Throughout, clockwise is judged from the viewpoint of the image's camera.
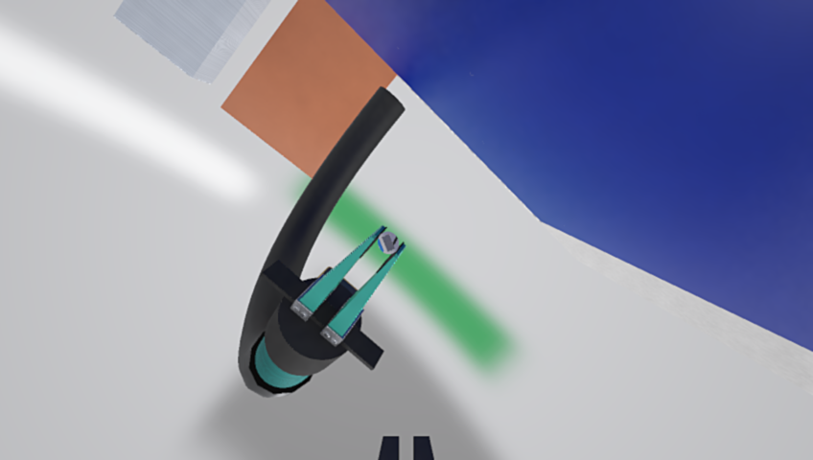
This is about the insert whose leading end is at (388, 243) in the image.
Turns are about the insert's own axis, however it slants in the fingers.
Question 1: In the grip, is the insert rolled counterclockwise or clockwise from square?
clockwise
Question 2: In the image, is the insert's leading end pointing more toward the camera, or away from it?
toward
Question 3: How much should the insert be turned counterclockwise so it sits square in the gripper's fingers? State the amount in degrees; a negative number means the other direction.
26.4
